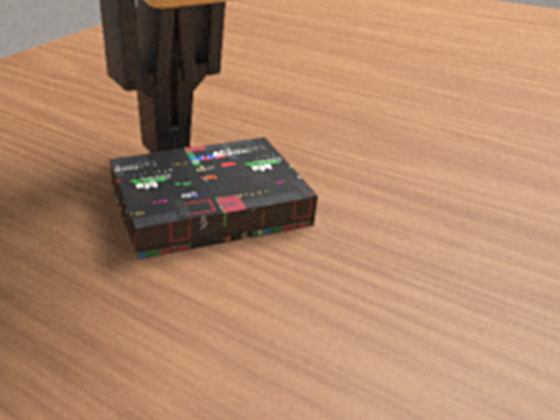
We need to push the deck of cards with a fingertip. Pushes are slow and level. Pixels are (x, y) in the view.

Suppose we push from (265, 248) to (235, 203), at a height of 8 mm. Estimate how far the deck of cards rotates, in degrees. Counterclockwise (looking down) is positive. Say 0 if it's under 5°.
14
